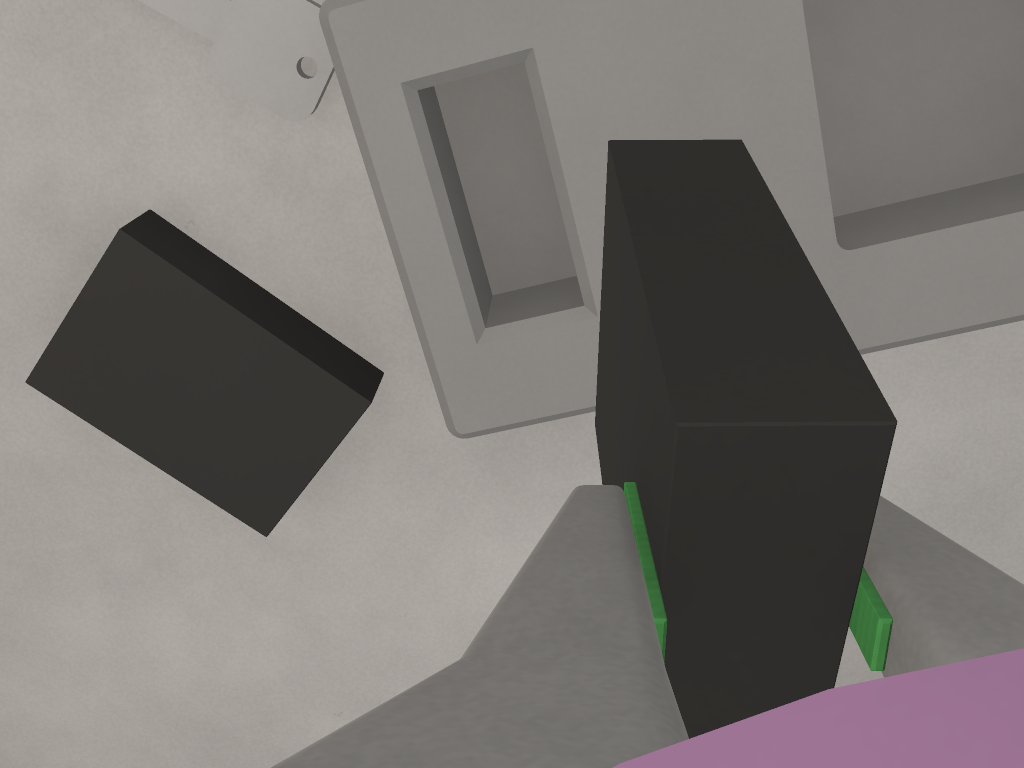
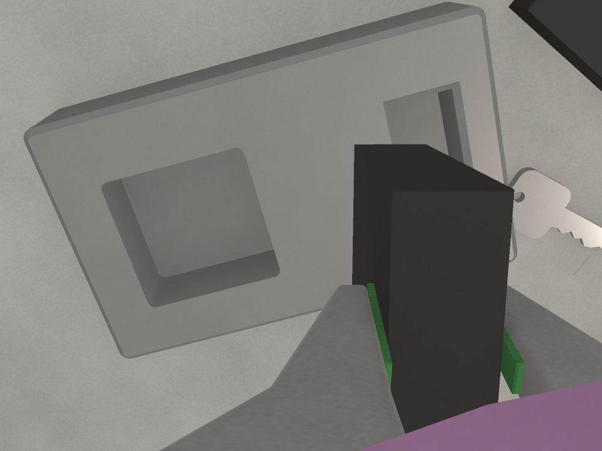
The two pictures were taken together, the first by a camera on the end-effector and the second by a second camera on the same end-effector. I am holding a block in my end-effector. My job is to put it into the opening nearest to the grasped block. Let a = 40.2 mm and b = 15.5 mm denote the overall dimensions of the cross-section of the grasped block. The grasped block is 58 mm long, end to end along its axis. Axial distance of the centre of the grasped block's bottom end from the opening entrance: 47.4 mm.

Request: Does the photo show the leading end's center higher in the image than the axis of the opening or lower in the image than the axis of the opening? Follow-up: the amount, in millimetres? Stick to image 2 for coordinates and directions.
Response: Lower, 0.4 mm

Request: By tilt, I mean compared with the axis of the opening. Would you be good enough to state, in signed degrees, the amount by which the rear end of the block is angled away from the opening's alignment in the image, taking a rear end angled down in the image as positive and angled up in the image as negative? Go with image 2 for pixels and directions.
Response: -9°

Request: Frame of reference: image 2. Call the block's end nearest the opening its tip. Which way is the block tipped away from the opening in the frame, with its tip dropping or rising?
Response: dropping

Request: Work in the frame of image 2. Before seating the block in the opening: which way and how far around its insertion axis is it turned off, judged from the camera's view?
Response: clockwise 15°

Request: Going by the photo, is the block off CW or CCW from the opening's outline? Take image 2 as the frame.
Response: It's off 15° CW.

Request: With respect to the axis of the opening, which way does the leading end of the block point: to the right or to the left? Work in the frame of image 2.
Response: Right

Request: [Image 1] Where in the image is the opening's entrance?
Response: [503, 204]

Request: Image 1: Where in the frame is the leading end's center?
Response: [662, 292]

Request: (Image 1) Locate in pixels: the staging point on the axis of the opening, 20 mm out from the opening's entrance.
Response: [495, 236]

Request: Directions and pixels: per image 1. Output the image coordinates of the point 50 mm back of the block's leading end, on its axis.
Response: [734, 562]

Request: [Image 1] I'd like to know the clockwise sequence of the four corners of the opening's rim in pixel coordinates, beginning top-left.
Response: [415, 92], [523, 63], [584, 309], [484, 332]

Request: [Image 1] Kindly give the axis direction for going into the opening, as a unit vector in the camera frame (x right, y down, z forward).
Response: [0.05, -0.40, 0.92]

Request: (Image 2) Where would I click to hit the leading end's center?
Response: [387, 233]

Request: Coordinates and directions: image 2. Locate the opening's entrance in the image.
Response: [435, 168]

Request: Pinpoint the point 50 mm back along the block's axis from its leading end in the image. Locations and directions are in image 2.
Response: [433, 316]

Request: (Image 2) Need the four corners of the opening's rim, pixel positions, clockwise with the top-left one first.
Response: [391, 106], [453, 89], [475, 224], [418, 239]

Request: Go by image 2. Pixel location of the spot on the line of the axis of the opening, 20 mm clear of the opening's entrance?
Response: [454, 190]

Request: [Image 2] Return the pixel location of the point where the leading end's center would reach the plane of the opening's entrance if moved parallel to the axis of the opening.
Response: [358, 170]

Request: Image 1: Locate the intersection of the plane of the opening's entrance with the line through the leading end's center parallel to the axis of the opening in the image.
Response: [639, 204]

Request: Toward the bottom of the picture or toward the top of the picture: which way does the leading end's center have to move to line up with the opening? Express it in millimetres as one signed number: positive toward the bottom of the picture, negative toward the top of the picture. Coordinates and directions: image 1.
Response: 0.4
